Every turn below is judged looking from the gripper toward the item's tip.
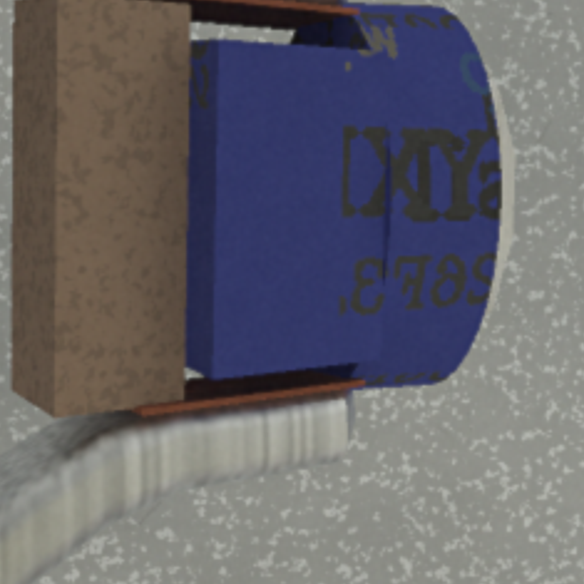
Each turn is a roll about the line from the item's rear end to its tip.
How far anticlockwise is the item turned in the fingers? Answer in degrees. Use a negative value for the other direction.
-4.5
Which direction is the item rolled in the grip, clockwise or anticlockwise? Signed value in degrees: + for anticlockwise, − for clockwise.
-4.5
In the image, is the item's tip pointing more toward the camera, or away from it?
away
